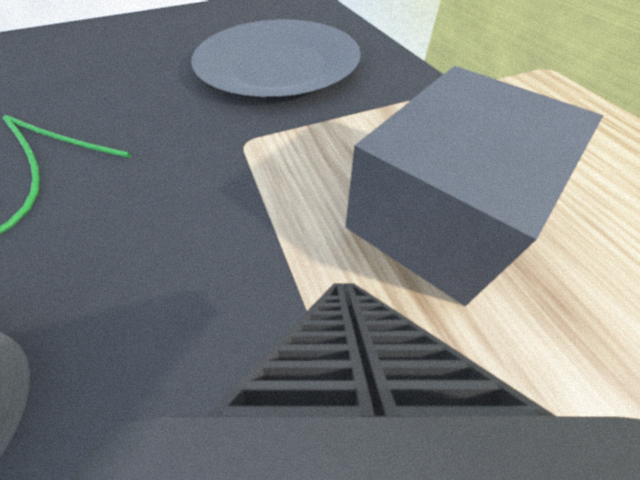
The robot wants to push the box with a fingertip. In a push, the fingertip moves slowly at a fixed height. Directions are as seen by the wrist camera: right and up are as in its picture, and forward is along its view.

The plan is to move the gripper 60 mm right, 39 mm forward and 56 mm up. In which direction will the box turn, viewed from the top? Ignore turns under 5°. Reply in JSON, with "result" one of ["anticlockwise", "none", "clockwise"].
{"result": "none"}
